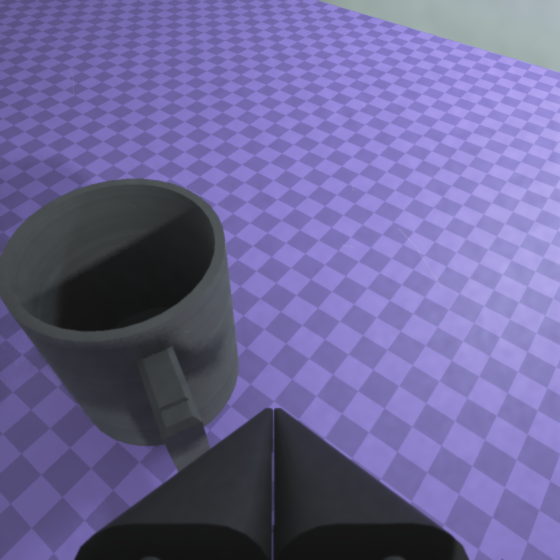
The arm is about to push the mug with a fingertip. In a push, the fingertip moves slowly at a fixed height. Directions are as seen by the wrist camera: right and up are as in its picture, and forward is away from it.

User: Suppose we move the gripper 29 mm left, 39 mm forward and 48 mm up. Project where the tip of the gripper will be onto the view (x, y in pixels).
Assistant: (192, 254)

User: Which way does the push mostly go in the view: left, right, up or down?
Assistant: up

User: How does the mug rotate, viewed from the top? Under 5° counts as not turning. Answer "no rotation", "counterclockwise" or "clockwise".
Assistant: counterclockwise

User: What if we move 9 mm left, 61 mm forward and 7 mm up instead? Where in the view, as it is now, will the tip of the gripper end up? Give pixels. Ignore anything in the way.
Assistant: (253, 359)

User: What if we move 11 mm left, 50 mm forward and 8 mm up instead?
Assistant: (246, 361)
